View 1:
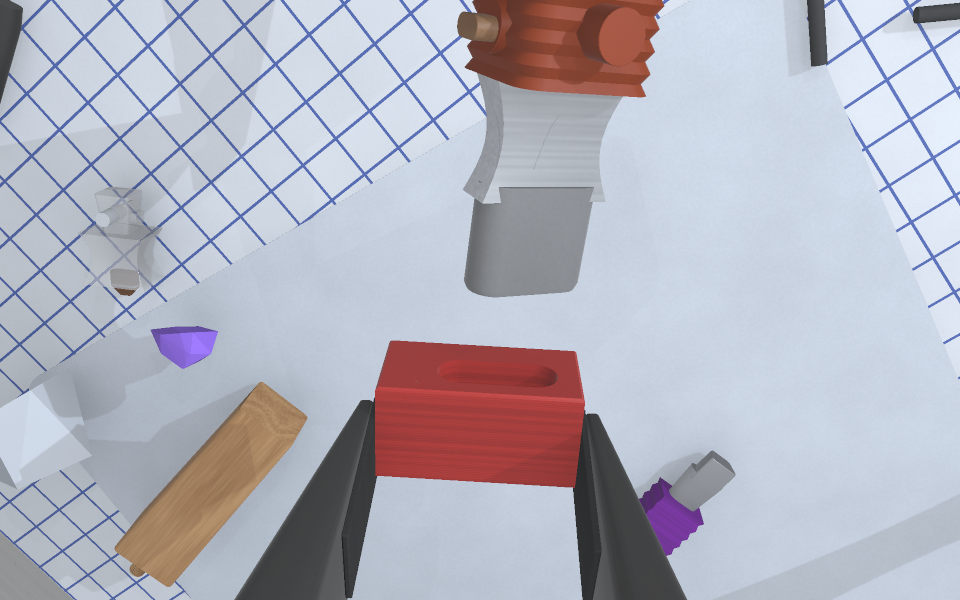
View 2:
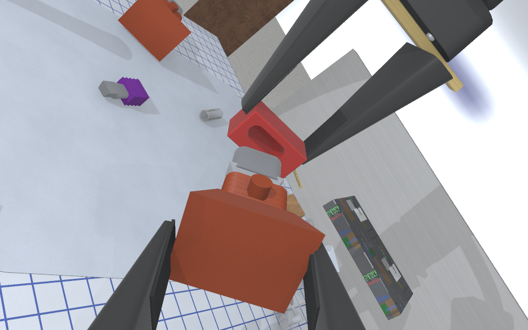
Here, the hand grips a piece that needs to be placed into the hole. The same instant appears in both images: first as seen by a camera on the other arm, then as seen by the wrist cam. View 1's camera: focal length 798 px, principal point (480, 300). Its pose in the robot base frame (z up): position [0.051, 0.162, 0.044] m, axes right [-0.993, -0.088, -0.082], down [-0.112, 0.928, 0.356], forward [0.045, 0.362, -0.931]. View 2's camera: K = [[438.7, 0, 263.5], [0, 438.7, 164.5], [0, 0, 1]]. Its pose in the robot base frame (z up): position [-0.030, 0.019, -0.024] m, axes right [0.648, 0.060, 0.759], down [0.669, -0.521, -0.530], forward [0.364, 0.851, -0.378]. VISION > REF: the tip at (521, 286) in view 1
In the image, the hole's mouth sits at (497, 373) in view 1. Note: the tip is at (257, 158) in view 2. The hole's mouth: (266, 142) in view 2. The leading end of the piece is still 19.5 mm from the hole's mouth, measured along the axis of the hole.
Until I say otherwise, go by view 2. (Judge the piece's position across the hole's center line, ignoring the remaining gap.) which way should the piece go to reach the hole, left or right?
right
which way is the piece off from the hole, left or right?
left
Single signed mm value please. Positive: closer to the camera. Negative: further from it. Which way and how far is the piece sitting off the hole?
0.8
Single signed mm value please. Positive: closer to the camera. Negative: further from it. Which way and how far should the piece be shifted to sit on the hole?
-0.8
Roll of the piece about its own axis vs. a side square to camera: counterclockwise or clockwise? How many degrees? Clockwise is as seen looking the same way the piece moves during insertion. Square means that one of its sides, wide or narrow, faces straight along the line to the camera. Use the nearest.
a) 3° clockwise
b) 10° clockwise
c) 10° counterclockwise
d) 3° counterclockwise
b
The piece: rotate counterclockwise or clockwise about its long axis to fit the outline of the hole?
clockwise
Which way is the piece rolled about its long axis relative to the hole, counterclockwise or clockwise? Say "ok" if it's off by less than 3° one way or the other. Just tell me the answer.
counterclockwise
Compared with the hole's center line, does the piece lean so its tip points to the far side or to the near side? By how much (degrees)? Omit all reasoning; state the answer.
2° to the far side
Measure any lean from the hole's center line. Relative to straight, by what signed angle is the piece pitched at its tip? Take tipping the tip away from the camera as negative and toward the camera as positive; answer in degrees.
-2°
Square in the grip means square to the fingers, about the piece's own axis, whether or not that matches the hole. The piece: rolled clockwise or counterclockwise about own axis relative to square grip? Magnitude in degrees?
14° clockwise
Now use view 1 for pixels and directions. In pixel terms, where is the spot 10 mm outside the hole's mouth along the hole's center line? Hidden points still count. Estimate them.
(500, 331)
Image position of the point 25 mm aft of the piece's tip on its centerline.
(539, 168)
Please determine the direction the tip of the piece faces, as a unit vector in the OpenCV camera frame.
[-0.13, 0.91, 0.38]
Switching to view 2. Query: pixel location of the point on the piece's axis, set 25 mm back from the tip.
(253, 183)
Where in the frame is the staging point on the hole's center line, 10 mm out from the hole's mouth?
(266, 151)
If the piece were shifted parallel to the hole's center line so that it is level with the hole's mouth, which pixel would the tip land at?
(258, 141)
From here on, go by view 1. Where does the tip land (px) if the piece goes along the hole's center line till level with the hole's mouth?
(514, 368)
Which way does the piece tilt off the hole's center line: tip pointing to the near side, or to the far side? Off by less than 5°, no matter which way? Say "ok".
ok
